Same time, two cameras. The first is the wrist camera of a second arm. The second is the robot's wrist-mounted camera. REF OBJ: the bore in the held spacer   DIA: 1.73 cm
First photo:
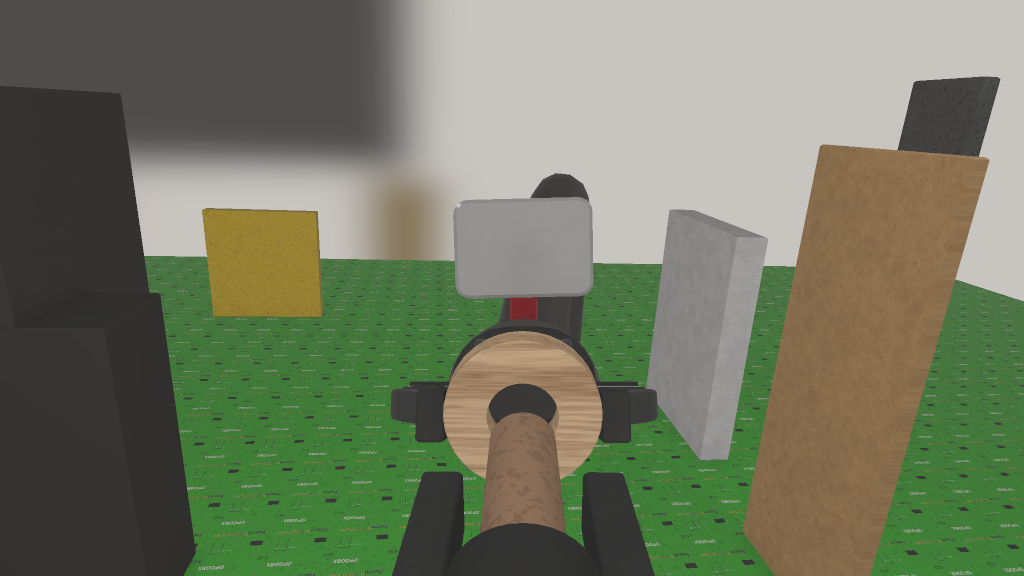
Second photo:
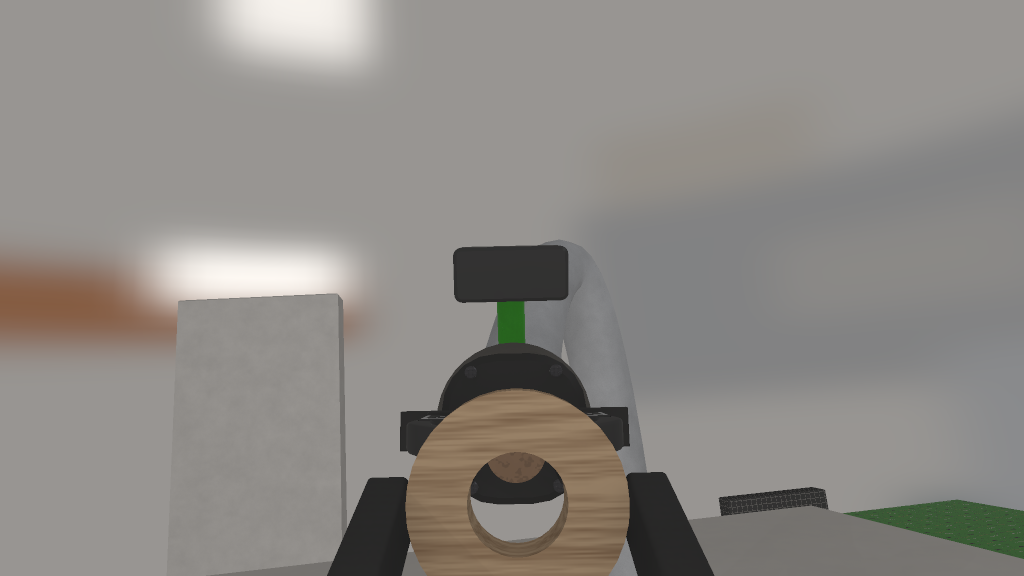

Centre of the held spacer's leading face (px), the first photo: (522, 417)
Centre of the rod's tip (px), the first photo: (522, 442)
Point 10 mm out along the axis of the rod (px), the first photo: (522, 419)
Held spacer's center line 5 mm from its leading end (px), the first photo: (522, 408)
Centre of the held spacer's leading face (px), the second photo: (517, 493)
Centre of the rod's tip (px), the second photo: (515, 451)
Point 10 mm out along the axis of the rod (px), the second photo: (516, 458)
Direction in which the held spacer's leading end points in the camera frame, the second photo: [0.00, 0.13, 0.99]
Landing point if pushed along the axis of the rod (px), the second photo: (516, 474)
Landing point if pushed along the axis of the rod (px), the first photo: (522, 464)

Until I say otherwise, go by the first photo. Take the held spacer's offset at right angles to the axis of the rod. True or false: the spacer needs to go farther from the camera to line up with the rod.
False

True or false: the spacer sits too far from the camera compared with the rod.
True

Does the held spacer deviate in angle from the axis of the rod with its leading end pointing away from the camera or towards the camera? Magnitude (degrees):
Towards, 1.5°

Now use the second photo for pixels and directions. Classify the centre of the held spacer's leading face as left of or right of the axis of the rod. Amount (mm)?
Right, 0.1 mm
